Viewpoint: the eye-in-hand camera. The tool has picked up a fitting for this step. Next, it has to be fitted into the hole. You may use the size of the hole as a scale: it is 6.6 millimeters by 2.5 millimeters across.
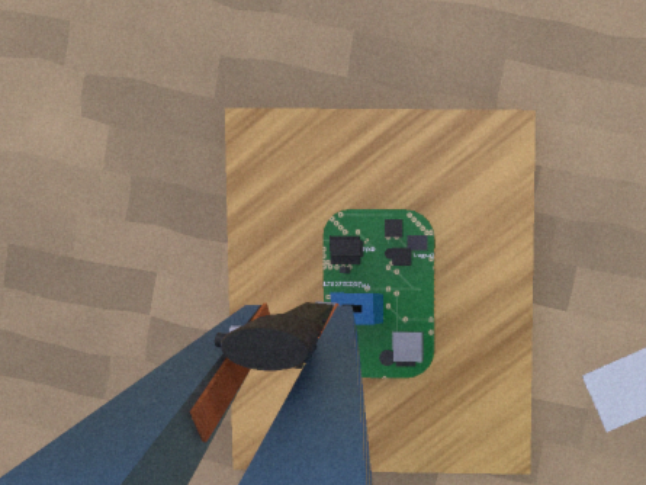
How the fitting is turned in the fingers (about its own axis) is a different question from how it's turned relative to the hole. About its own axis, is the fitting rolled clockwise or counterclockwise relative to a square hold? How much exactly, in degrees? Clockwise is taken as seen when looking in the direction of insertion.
Clockwise, 5 deg
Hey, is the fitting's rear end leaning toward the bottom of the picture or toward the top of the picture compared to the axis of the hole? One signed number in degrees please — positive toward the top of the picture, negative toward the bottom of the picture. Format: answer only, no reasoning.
-7
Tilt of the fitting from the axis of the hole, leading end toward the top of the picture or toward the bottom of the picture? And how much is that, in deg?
Up, 7 deg
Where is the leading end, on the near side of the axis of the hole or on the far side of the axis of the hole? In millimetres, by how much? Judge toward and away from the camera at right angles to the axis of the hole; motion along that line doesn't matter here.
0 mm
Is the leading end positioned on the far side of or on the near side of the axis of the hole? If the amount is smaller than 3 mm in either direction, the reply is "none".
none
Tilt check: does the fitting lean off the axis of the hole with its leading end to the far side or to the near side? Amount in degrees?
Far side, 9 deg
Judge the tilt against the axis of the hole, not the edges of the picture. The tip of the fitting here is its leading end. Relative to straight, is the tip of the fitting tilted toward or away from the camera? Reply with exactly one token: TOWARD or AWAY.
AWAY
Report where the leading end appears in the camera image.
[326, 304]
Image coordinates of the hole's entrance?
[352, 308]
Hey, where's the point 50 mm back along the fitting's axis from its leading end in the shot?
[290, 331]
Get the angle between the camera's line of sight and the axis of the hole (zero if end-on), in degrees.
16 deg
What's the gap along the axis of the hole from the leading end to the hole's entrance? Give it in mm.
26 mm
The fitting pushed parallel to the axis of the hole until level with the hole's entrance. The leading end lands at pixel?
[351, 304]
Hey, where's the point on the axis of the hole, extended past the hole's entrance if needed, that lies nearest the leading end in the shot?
[327, 309]
